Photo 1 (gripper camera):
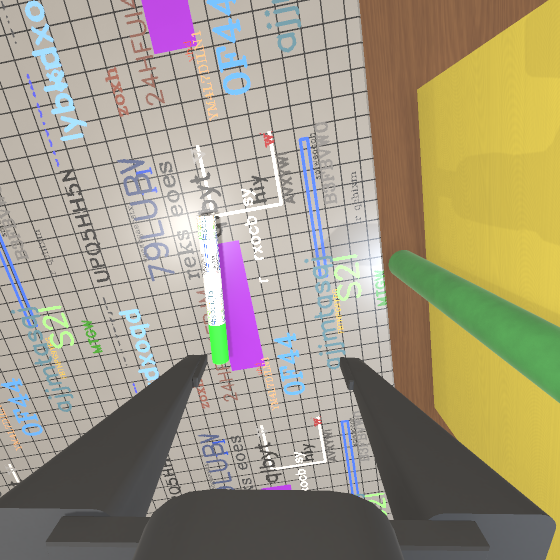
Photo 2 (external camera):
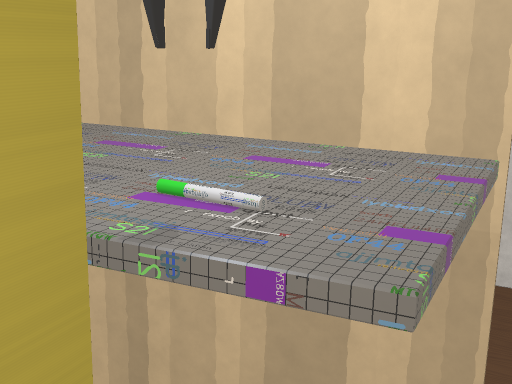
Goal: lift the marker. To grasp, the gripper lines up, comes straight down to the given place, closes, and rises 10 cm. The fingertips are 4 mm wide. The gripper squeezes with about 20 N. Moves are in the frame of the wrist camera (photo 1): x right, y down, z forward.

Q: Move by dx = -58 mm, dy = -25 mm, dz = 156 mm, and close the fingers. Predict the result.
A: It's held firmly, and lifts cleanly.

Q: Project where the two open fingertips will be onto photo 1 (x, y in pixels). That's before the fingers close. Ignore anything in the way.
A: [181, 291] and [246, 292]

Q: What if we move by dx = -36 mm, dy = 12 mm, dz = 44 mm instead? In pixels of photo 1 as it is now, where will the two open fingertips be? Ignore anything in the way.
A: [162, 361] and [265, 363]

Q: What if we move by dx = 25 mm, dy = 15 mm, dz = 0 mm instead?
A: [262, 391] and [394, 394]

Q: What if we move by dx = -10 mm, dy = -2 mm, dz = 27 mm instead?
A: [199, 342] and [311, 344]
